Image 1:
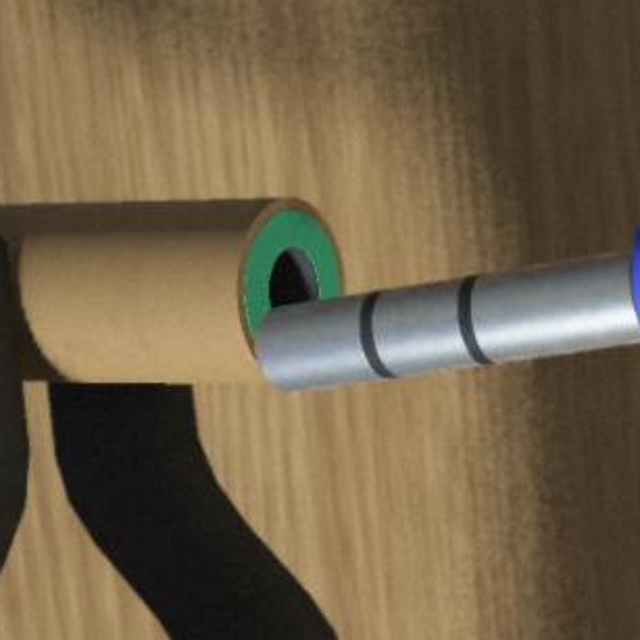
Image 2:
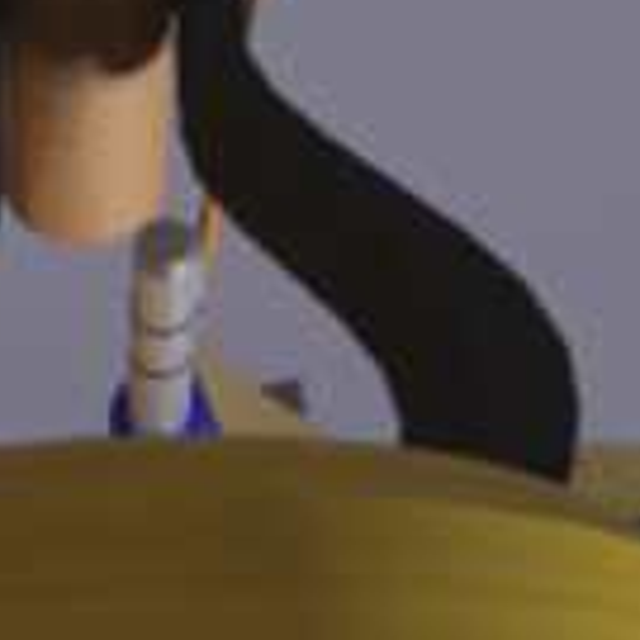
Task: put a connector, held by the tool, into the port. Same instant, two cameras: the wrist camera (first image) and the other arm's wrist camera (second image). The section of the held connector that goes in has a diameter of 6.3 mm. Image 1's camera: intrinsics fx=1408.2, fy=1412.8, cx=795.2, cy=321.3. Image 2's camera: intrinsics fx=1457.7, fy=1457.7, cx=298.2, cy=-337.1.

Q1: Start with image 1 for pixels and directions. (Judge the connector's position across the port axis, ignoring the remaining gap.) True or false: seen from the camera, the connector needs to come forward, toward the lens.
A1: False
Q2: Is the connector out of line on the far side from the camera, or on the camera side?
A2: On the camera side, 7.7 mm.
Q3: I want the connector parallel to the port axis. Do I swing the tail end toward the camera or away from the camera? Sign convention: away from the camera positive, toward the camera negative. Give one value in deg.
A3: 0
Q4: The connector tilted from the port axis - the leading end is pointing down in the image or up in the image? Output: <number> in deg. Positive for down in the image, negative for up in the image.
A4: +8
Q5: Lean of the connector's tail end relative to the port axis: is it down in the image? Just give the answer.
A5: No
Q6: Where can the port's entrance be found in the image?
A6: (294, 291)
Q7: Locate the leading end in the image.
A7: (272, 351)
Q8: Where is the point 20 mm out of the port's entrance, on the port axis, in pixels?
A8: (529, 289)
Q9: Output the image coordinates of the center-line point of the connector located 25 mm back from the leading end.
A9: (591, 302)
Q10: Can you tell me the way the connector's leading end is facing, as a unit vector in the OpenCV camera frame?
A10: [-0.96, 0.14, 0.23]
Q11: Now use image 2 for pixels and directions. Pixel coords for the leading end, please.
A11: (168, 243)
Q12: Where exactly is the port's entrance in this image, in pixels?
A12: (85, 180)
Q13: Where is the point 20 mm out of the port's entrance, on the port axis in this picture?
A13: (84, 327)
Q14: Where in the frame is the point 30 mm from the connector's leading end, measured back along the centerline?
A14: (157, 413)
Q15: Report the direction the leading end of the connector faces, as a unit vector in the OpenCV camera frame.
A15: [0.09, -0.82, -0.57]
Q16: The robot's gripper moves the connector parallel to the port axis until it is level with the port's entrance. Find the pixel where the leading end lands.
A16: (169, 217)
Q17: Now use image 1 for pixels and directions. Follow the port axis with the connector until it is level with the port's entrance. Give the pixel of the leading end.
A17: (233, 351)
